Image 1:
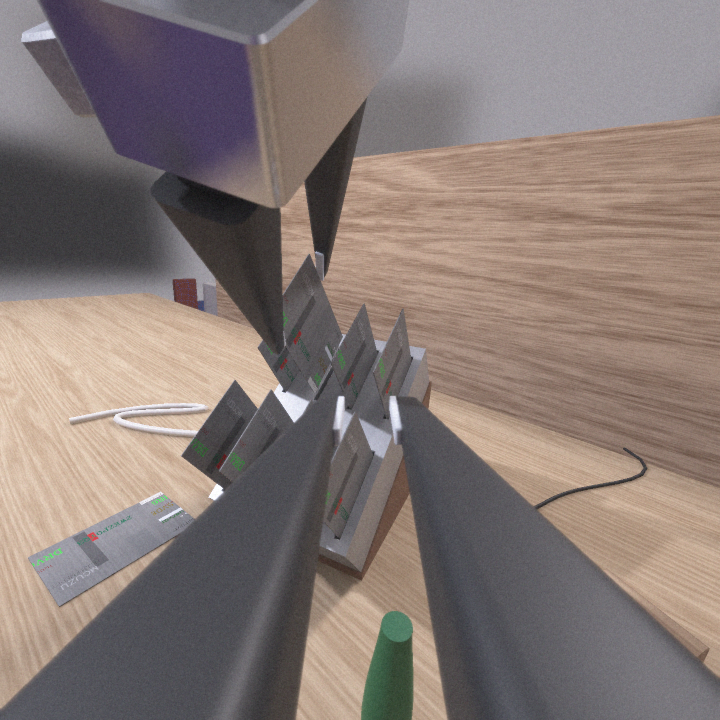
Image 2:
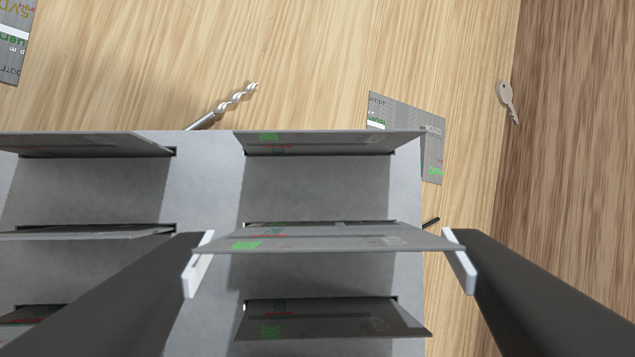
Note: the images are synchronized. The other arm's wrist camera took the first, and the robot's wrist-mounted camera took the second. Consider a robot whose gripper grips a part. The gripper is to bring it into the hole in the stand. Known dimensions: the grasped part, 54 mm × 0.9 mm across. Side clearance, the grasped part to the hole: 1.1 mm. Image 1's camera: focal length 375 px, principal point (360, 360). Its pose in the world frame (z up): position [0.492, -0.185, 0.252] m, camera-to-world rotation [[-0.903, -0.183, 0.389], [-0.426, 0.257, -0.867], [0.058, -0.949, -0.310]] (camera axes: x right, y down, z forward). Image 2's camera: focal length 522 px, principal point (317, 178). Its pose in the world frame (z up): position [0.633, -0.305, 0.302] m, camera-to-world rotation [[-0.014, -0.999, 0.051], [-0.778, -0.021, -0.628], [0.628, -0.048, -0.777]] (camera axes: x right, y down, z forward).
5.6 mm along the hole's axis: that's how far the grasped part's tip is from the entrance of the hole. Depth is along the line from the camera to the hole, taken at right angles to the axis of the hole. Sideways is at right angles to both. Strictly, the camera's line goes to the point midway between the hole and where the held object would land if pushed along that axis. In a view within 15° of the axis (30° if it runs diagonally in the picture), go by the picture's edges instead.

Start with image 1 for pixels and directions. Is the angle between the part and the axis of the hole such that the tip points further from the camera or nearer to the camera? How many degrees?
4° further
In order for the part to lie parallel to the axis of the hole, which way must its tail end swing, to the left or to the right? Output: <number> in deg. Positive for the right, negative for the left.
2
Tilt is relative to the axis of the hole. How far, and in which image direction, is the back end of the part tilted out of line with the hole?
2° to the left
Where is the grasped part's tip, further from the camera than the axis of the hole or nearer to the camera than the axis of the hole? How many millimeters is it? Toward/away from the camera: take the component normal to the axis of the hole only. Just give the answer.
2.4 mm further
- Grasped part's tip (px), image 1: (329, 364)
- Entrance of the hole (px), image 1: (331, 370)
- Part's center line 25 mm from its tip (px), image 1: (319, 345)
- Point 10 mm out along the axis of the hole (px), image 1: (327, 362)
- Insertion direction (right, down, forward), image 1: [0.20, 0.62, 0.76]
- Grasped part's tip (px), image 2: (327, 223)
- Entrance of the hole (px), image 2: (320, 226)
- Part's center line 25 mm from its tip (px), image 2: (327, 228)
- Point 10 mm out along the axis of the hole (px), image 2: (322, 227)
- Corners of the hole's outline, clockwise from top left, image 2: (244, 223), (395, 220), (395, 229), (244, 231)
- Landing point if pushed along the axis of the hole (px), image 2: (326, 223)
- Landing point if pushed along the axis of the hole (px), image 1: (331, 368)
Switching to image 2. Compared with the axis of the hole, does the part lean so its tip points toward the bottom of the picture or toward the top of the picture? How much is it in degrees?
1° up
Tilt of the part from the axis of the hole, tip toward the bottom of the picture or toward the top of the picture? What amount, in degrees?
1° up
